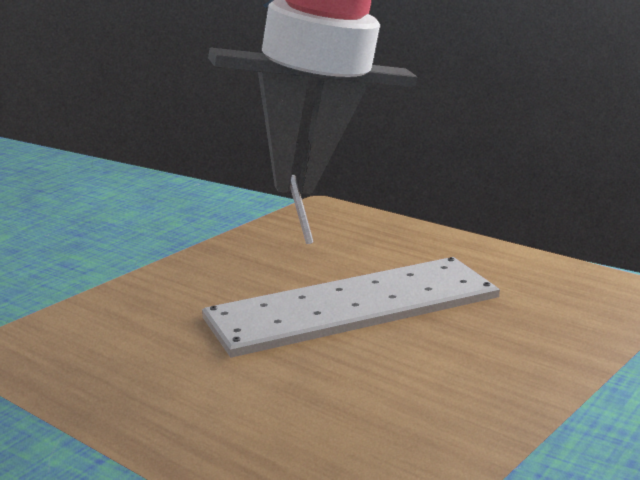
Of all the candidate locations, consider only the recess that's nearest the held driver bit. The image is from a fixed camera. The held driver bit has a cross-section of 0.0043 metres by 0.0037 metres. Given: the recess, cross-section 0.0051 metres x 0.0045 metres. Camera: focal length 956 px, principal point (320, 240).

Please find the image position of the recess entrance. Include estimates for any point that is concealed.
(316, 312)
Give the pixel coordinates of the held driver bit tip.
(309, 242)
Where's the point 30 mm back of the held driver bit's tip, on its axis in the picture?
(295, 191)
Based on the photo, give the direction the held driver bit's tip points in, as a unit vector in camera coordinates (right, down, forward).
[0.25, 0.90, 0.36]
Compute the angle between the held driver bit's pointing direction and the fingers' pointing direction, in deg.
24.4 deg
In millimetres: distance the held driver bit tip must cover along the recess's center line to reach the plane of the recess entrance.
42.9 mm
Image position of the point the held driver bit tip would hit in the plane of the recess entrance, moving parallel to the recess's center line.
(312, 313)
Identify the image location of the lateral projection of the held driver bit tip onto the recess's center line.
(314, 241)
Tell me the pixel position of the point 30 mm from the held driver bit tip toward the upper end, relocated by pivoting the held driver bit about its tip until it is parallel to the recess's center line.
(307, 190)
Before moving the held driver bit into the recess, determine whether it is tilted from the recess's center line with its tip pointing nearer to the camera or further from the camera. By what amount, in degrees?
Nearer, 0.8 deg
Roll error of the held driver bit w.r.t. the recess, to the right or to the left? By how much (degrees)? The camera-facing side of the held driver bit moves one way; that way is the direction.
Can't tell exactly from this view: somewhere between 43.0 deg left and 16.0 deg right. I'd look again from closer, or from another side.
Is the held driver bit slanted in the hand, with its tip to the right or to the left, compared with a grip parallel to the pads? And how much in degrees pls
Right, 22.8 deg
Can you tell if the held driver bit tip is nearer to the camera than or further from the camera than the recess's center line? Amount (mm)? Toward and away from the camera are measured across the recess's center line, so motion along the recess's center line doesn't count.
Nearer, 1.1 mm
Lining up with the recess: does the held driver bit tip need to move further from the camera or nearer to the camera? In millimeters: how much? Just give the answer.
Further, 1.1 mm
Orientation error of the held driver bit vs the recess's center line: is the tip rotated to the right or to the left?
Right
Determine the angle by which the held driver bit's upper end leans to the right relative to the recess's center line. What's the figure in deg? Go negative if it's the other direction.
-12.6
